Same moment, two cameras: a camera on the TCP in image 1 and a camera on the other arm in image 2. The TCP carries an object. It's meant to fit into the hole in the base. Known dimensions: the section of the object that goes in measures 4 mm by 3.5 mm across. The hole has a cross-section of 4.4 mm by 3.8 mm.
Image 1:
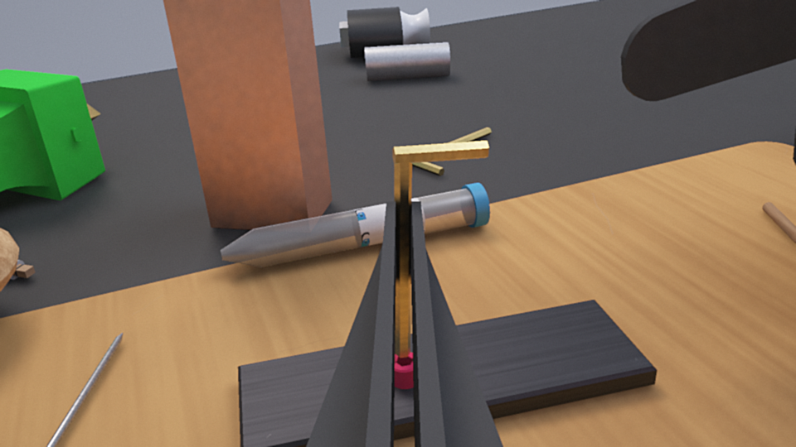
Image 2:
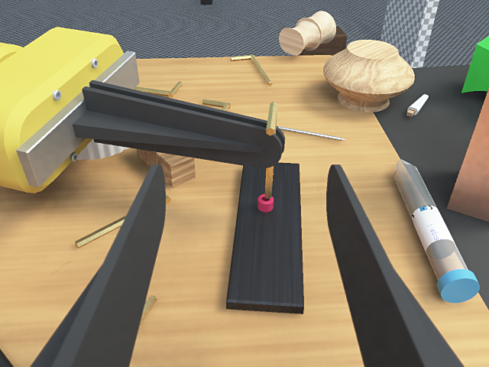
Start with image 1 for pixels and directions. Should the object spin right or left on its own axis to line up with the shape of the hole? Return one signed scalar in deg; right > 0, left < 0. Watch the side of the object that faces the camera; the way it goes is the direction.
2
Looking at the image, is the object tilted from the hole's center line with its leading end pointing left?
yes
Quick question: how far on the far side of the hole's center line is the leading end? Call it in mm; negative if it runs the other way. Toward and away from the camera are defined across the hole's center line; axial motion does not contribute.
1
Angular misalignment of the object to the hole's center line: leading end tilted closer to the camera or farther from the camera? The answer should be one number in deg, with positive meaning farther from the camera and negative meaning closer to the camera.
-1
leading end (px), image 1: (402, 353)
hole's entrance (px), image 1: (404, 360)
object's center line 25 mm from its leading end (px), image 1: (402, 269)
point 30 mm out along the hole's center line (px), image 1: (398, 259)
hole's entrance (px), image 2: (265, 198)
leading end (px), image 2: (268, 196)
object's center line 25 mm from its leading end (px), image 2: (270, 158)
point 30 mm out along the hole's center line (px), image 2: (268, 150)
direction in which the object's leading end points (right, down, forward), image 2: [-0.01, 0.76, 0.65]
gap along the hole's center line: 1 mm
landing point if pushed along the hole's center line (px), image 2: (268, 198)
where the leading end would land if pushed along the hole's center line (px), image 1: (403, 357)
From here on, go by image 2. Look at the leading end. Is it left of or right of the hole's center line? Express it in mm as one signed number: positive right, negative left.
1
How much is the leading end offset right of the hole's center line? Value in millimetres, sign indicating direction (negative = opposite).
1
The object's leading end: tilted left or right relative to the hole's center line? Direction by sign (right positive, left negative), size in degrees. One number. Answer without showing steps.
0
